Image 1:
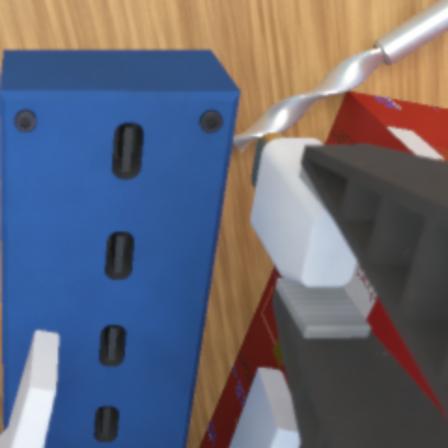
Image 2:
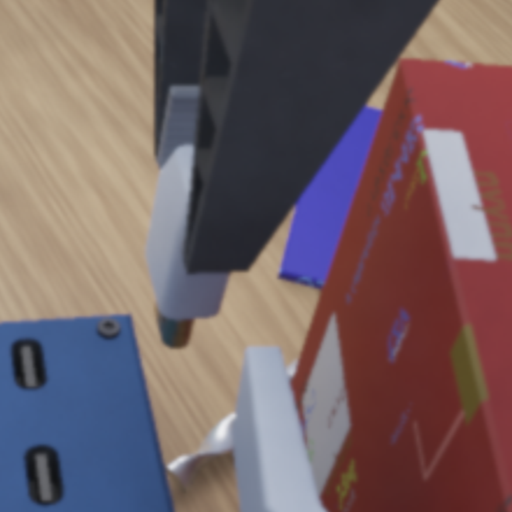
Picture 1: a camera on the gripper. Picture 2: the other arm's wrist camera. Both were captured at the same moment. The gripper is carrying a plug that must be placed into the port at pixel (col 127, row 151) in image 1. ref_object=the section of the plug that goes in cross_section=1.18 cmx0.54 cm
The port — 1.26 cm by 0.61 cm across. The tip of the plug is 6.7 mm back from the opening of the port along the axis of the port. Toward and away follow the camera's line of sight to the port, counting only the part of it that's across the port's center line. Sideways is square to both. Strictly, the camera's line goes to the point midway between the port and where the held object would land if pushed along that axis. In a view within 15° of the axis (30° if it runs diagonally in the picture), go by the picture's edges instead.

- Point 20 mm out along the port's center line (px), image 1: (138, 194)
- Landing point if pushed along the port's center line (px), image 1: (258, 147)
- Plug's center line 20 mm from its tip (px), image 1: (301, 206)
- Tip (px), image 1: (267, 160)
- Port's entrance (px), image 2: (28, 363)

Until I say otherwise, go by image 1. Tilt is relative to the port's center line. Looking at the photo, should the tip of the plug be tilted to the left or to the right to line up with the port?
To the right.

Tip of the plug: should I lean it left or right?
Right.
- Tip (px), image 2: (171, 325)
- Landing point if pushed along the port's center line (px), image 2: (167, 349)
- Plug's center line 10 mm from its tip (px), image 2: (180, 286)
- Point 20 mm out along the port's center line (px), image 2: (29, 287)

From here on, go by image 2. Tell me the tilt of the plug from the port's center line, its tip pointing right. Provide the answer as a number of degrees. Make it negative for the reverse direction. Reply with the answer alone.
-2

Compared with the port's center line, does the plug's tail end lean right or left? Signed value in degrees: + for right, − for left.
2
